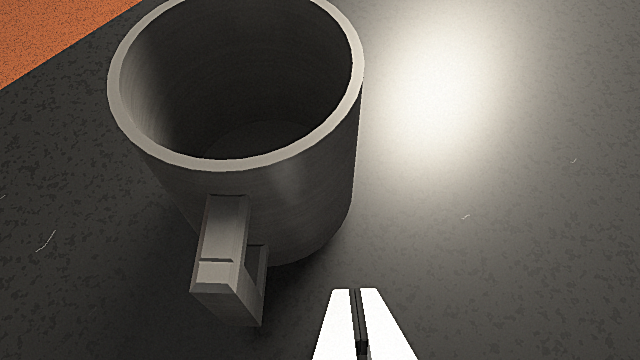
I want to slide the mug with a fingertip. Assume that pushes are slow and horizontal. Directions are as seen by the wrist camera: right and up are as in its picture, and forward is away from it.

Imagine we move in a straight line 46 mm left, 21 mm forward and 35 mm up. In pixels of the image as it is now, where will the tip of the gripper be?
(241, 197)

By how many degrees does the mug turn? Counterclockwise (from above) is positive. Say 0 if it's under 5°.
-29

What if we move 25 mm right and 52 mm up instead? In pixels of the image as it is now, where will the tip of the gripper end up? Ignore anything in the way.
(421, 153)

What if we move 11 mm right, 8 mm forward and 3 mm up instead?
(381, 282)

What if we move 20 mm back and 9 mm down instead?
(359, 340)
